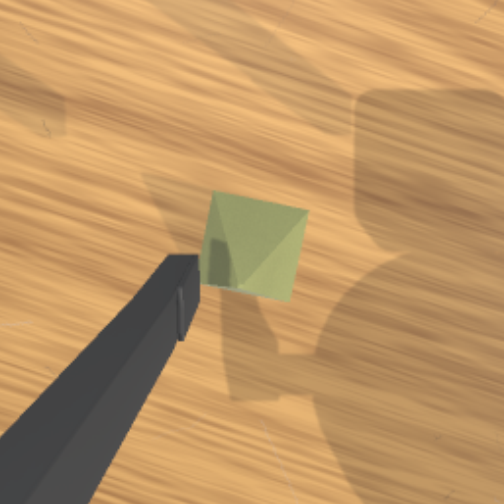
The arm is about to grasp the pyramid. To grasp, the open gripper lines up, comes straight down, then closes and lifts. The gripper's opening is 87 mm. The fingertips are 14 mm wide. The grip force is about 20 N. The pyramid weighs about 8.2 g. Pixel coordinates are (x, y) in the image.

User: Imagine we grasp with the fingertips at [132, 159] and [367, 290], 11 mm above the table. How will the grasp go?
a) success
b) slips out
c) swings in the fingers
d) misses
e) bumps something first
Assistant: b
